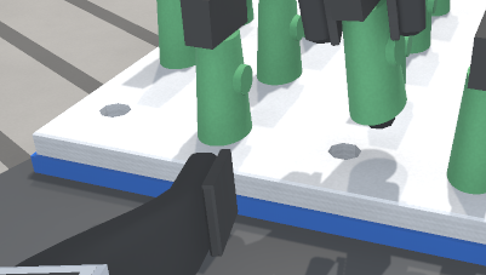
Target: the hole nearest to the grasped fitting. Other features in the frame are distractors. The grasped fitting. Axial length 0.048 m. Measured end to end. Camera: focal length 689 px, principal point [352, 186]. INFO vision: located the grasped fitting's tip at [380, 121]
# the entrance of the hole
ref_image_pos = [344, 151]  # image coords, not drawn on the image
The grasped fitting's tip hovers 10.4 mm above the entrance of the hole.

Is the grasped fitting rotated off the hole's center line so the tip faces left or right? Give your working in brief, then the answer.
Tip at [380, 121]
30 mm back along its center line: [367, 19]
If it were straight, that would be at [386, 14]
The difference has a component of 19.7 px left
At about 4.05 px/mm, that's 19.7 / 4.05 = 4.9 mm
Its back end leans asin(4.9 / 30) = 9° that way, so its tip points right
So: right
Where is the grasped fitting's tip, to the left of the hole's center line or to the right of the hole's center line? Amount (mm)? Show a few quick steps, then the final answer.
Tip at [380, 121], hole at [344, 151]
Gap along the axis ≈ 10.4 mm
Pushed straight in, it lands at [378, 154]
Its miss has a component of 33.9 px right
Scale that way ≈ 3.55 px/mm
Offset = 33.9 / 3.55 = 9.5 mm
So: right, 9.5 mm
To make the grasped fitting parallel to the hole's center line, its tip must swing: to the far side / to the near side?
near side
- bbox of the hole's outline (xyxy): [328, 143, 360, 159]
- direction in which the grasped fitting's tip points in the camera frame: [0.13, 0.78, 0.61]
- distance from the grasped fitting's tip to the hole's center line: 9.6 mm
